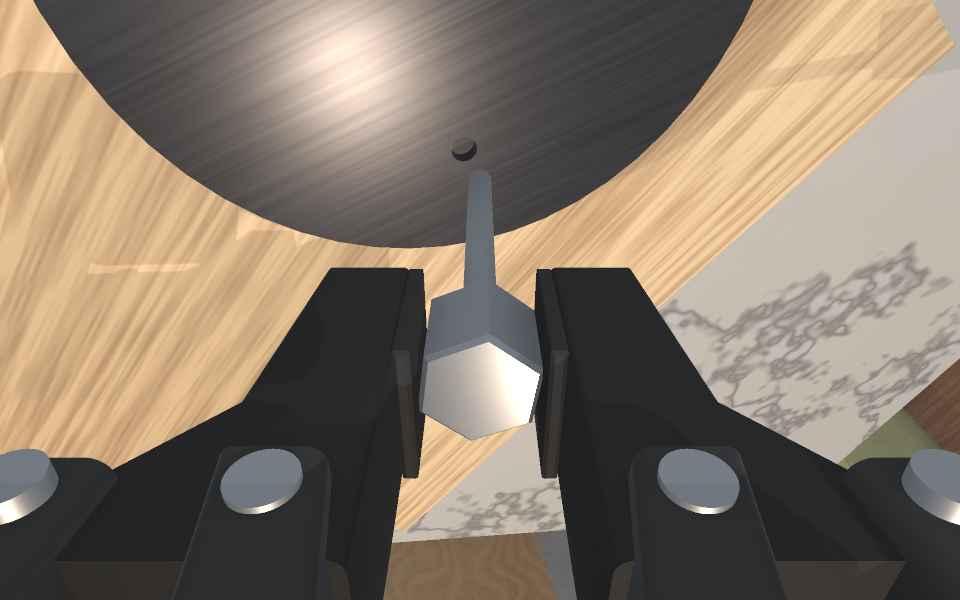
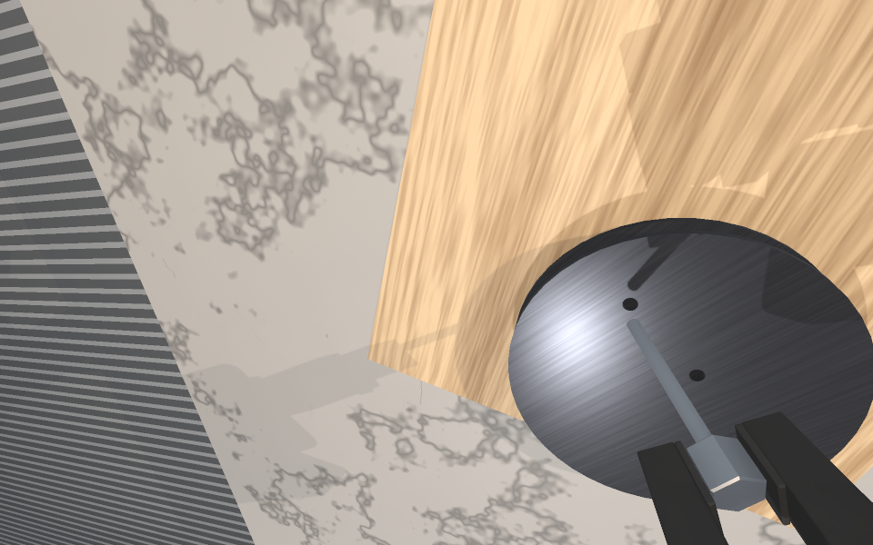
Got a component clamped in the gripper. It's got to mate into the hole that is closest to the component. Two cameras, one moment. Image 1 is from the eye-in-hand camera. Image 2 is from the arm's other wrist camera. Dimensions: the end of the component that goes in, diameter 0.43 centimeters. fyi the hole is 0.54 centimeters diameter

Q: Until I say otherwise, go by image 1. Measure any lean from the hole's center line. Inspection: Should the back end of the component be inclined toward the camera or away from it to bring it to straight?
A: The back end should be inclined 16.5° away from the camera.
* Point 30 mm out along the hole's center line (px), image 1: [501, 235]
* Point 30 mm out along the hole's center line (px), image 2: [637, 349]
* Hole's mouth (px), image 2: [630, 304]
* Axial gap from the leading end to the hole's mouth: 13 mm

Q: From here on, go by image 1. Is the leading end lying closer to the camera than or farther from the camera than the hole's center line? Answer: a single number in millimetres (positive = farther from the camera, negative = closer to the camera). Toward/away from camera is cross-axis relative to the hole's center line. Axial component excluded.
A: 0
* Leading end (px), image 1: [479, 180]
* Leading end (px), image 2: [633, 323]
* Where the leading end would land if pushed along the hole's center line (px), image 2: [630, 305]

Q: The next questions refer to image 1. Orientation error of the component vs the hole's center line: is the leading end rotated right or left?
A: Right

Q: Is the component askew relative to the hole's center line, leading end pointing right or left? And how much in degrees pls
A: 7.7 deg right
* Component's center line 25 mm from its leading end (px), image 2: [665, 375]
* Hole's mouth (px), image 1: [464, 149]
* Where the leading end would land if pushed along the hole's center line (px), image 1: [465, 147]
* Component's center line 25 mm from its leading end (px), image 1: [479, 235]
